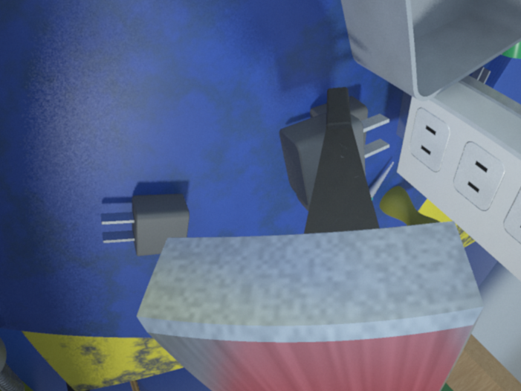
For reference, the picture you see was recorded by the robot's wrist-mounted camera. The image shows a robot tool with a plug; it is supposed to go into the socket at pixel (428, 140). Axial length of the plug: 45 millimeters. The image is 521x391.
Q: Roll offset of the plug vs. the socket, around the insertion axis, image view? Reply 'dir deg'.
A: ccw 7

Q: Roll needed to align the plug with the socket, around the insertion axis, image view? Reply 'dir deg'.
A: cw 7

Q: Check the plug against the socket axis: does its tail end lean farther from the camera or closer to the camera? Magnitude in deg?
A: 4° farther

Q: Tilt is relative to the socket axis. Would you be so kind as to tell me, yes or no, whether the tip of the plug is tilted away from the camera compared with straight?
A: No

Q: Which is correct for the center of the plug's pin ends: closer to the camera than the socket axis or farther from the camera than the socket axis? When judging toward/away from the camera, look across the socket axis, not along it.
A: closer

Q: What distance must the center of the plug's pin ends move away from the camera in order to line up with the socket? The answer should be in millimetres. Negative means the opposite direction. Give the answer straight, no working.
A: 12

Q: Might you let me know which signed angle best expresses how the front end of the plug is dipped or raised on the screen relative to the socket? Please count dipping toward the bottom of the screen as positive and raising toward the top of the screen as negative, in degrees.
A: -3°

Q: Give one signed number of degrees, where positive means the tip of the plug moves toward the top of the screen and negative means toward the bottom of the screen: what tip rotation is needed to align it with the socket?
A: -3
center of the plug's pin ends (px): (385,130)
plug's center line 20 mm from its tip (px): (347,146)
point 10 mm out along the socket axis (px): (414,145)
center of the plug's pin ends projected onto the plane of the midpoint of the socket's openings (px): (435,113)
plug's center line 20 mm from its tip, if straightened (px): (347,142)
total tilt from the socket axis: 5°
